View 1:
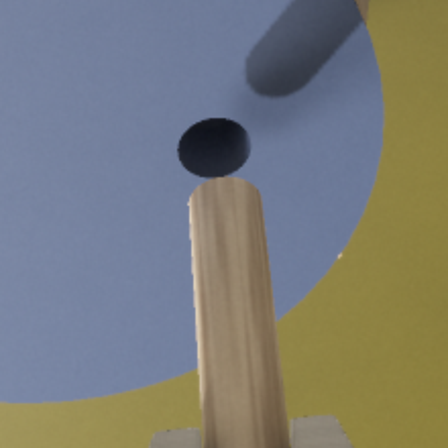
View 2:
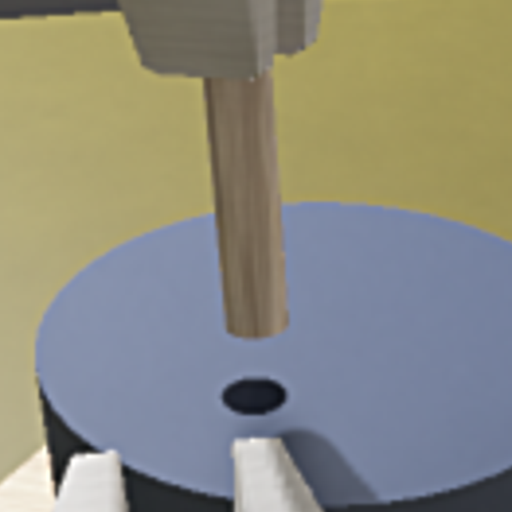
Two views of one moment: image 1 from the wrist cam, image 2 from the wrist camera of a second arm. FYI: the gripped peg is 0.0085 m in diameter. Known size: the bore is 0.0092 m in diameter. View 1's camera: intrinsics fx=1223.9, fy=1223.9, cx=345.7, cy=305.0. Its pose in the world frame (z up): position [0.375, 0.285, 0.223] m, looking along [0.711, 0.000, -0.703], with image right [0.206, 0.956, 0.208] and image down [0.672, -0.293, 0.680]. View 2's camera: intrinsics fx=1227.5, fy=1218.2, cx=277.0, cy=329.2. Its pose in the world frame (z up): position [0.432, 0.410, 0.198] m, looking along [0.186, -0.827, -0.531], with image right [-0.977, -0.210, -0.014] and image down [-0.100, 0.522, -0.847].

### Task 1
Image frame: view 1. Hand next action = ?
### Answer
Tilt the gripped peg's back end 5 degrees to the right and 5 degrees nearer to the camera, pivoting on its leading end. Shift the gripped peg 0.0006 m further from the camera. Then push it straight in.
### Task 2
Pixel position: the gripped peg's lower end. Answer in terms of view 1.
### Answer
x=225, y=203
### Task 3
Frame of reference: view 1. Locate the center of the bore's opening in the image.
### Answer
x=214, y=148
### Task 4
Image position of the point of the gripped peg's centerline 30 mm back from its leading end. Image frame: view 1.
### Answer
x=243, y=411
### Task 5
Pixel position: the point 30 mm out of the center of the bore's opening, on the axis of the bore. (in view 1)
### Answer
x=252, y=314
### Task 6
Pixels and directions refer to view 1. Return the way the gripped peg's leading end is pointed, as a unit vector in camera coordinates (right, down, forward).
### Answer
[-0.13, -0.75, 0.65]
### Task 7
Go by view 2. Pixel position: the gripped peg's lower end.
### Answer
x=257, y=325
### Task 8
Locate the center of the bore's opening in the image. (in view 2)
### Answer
x=254, y=395
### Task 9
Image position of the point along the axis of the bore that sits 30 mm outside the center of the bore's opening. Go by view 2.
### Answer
x=248, y=201
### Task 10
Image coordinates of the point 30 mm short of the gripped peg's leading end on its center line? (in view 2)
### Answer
x=239, y=106
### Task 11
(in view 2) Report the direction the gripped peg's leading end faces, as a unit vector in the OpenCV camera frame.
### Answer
[0.06, 0.90, 0.43]
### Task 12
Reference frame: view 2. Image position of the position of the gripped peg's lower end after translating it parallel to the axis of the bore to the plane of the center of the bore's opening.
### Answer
x=259, y=396
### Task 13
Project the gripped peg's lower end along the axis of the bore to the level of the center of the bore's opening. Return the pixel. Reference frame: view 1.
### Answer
x=212, y=145
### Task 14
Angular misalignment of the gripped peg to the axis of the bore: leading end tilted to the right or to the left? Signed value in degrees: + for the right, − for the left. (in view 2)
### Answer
+3
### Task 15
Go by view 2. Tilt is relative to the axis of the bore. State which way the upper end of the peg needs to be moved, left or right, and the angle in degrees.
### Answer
Right, 3 degrees
